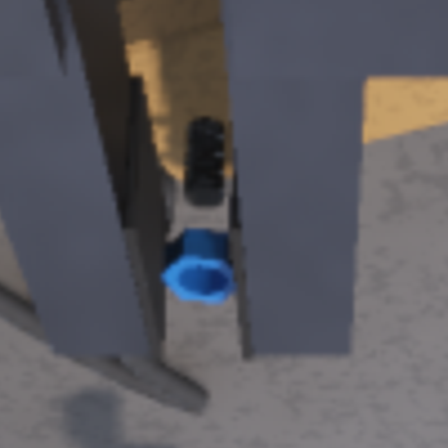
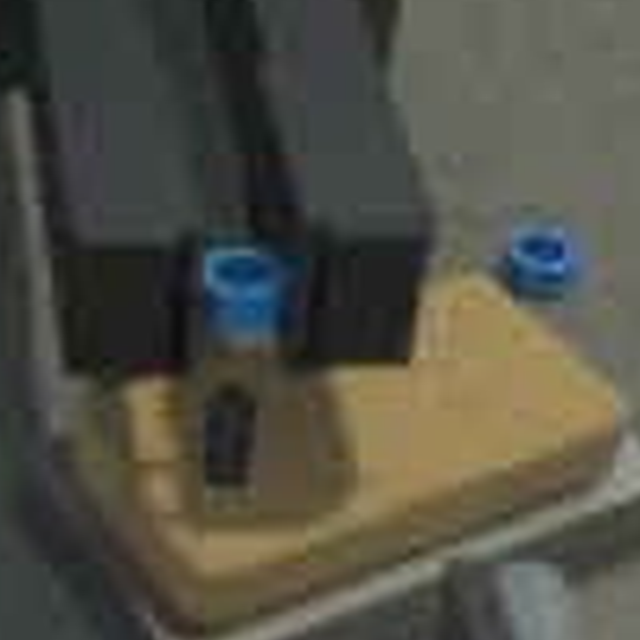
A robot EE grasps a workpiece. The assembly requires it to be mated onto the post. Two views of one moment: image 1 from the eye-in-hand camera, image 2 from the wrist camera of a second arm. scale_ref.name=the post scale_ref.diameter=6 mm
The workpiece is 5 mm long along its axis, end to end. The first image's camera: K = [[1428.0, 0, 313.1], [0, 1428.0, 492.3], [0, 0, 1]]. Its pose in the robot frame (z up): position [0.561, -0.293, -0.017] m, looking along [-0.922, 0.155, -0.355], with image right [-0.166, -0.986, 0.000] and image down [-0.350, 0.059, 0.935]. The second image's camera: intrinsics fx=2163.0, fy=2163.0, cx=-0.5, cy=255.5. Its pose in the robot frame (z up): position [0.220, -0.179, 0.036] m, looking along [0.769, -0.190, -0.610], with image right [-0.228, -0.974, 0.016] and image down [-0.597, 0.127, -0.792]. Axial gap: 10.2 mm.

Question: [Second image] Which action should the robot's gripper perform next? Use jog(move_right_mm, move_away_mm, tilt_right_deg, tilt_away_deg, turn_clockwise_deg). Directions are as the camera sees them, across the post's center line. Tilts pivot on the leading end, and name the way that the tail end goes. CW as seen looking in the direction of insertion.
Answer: jog(0.1, -3.6, 3, -6, 0)
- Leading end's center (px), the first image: (205, 249)
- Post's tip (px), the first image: (204, 198)
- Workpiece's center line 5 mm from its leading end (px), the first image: (202, 279)
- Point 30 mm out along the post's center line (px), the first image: (198, 393)
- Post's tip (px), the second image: (232, 400)
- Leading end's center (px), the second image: (241, 310)
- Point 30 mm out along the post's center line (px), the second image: (256, 185)
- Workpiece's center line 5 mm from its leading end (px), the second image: (243, 272)
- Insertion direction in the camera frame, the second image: [-0.02, 0.79, 0.61]
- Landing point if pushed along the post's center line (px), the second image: (234, 379)
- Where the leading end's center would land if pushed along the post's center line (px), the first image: (207, 184)
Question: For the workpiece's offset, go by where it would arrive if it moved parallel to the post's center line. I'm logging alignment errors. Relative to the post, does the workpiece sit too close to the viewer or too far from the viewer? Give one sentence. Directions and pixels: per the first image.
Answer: It sits too close to the viewer.
